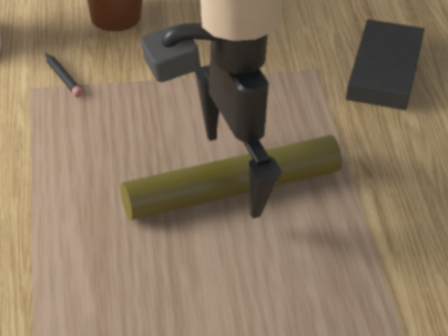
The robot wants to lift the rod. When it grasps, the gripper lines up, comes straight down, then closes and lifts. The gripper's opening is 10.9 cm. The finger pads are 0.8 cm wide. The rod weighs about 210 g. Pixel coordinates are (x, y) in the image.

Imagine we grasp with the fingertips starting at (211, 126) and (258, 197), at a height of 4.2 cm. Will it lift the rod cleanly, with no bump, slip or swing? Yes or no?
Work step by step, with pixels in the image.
Way in: clear.
Between the pads: nothing. They close 0.5 cm short of it.
Answer: No
